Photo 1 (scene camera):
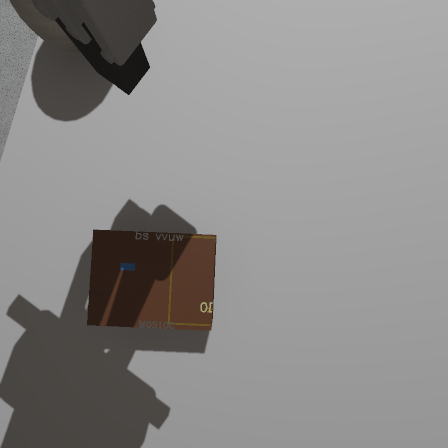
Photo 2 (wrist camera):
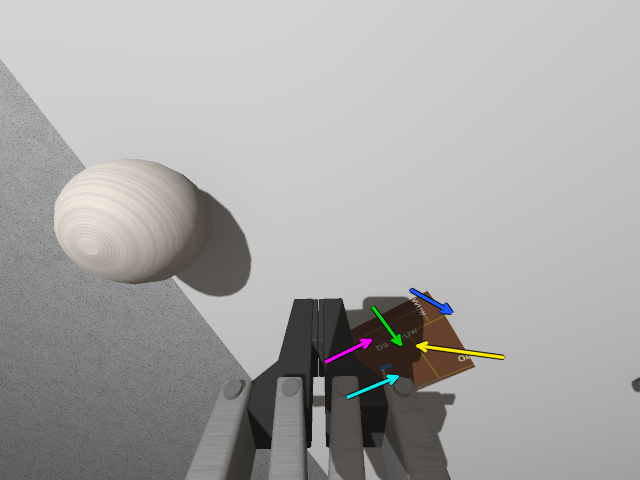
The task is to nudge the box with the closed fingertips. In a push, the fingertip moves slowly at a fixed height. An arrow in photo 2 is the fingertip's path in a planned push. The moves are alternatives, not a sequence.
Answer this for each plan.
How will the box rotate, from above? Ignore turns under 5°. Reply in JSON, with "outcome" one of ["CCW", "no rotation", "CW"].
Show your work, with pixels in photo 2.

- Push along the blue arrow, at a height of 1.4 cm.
Center of mass: (403, 350)
Path: (411, 290) to (450, 312)
Looking along the push, its line passes 5.1 cm left of the center of mass.
Pushing on the left turns it clockwise.
Answer: {"outcome": "CW"}

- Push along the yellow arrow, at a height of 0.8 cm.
Center of mass: (403, 350)
Path: (502, 357) to (418, 345)
Looking along the push, its line passes 0.1 cm right of the center of mass.
The fingertip meets that side 45° from head-on, so it slides along it, and the force ends up right of the center of mass.
That turns it counterclockwise.
Answer: {"outcome": "CCW"}
